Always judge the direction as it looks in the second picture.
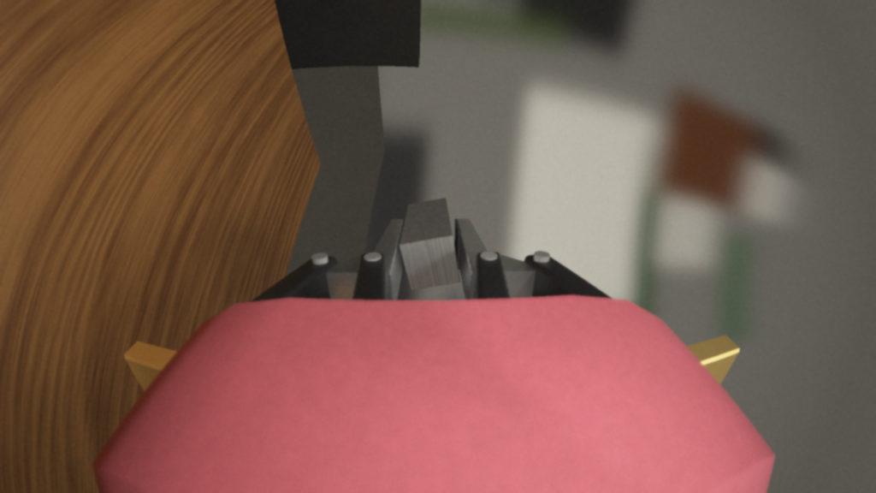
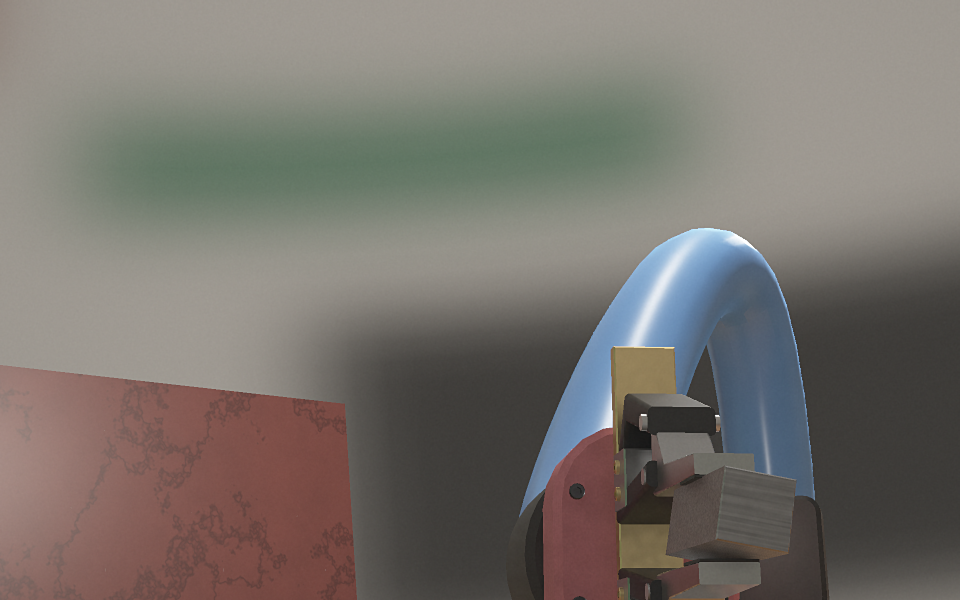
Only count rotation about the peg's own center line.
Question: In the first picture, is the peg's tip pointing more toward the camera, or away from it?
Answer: away

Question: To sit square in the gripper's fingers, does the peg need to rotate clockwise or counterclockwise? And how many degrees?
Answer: counterclockwise, 10 degrees
